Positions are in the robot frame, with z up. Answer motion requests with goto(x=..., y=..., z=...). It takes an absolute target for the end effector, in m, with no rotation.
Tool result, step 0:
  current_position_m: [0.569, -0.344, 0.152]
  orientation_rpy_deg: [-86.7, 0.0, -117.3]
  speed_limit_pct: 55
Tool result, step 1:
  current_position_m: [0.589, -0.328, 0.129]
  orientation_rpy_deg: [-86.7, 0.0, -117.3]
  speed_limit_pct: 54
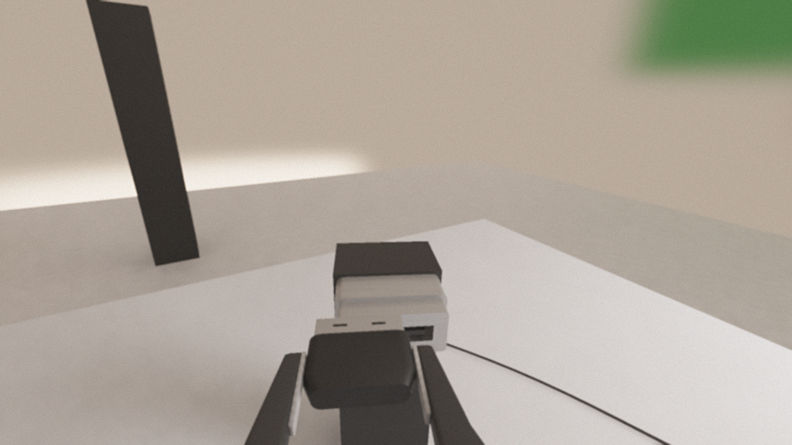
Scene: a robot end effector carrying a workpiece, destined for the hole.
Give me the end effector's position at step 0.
[0.569, -0.344, 0.152]
